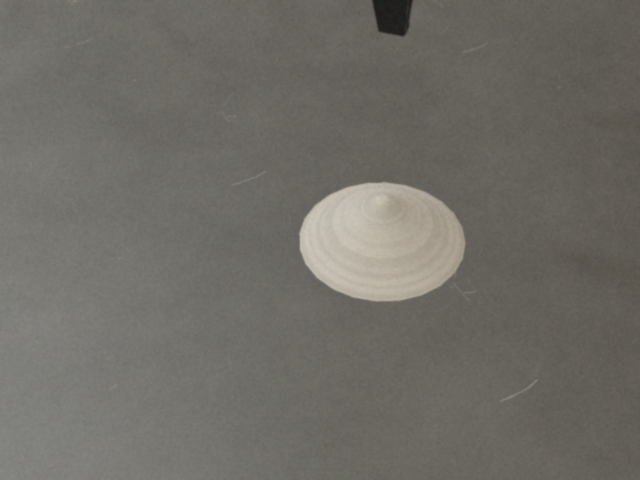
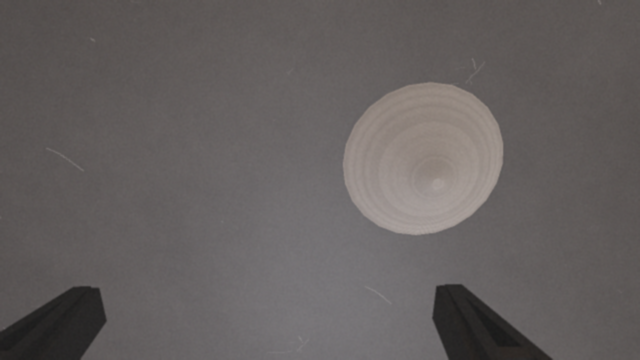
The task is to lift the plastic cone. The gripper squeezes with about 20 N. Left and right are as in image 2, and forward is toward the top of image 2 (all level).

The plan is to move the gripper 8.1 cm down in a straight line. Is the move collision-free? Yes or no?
No
